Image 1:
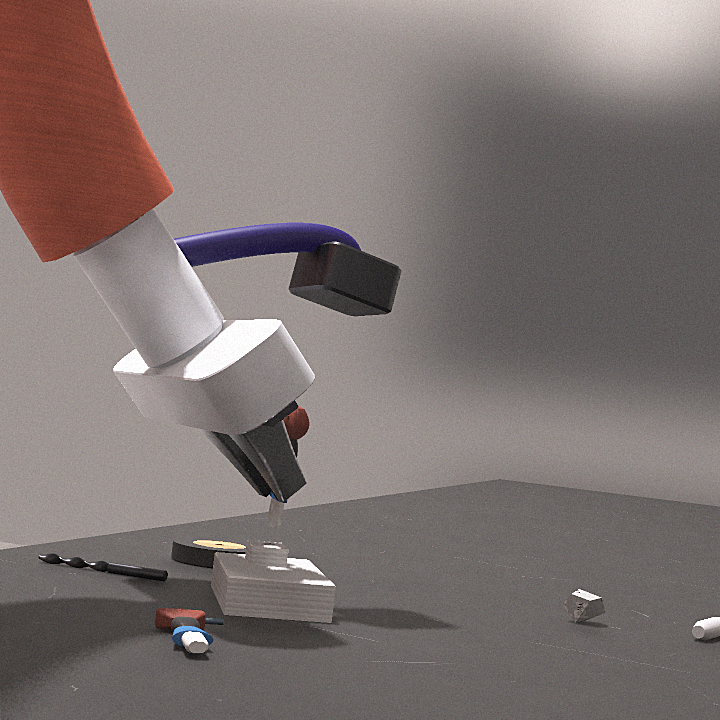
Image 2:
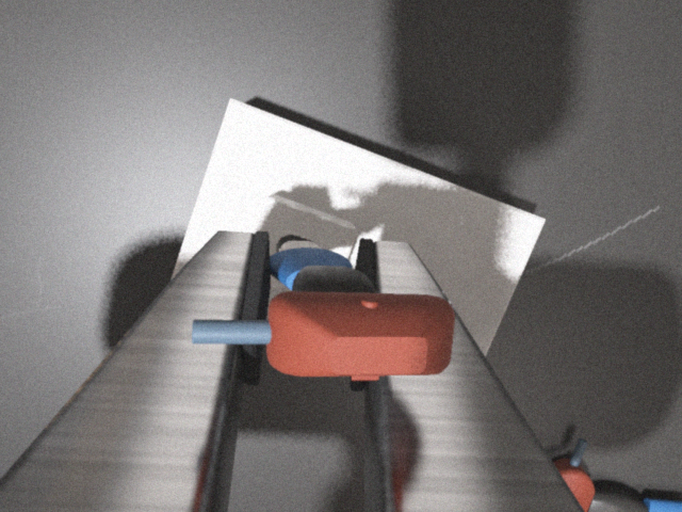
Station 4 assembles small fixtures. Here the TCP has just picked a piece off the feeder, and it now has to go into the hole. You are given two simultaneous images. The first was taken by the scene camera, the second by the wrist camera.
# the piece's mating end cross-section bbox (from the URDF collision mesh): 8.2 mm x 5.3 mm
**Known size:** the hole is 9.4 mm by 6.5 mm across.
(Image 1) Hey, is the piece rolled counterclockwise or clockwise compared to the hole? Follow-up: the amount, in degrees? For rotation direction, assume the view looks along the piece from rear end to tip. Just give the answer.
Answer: Counterclockwise, 16°
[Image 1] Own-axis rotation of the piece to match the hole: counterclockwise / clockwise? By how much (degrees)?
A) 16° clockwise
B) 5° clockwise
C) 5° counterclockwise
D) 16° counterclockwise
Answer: A
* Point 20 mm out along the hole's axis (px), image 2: (293, 273)
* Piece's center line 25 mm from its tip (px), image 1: (283, 474)
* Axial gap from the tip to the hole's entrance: 9 mm
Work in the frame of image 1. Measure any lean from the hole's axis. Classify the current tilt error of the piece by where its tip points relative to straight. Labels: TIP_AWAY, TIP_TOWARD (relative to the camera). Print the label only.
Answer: TIP_AWAY
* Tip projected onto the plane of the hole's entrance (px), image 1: (270, 544)
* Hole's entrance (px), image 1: (267, 543)
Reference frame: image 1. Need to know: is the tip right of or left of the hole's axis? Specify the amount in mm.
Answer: Right, 1 mm
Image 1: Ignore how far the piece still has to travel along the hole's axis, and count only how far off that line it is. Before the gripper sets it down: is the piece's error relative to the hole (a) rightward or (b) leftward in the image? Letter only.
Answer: a
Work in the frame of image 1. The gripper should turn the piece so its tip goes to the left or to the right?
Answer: So the tip goes to the right.
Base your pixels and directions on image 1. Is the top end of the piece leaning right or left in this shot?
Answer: Right.
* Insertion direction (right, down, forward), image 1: [-0.11, 0.99, -0.03]
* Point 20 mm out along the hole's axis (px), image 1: (272, 501)
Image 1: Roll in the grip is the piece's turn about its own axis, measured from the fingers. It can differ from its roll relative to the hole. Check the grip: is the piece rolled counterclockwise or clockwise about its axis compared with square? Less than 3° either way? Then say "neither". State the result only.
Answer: neither
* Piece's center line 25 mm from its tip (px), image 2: (320, 280)
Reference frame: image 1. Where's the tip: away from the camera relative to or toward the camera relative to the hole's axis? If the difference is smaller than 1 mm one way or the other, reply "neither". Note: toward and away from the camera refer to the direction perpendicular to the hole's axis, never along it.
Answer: neither
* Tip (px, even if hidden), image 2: (298, 253)
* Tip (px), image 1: (272, 525)
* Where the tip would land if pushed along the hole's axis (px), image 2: (300, 245)
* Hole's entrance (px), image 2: (298, 252)
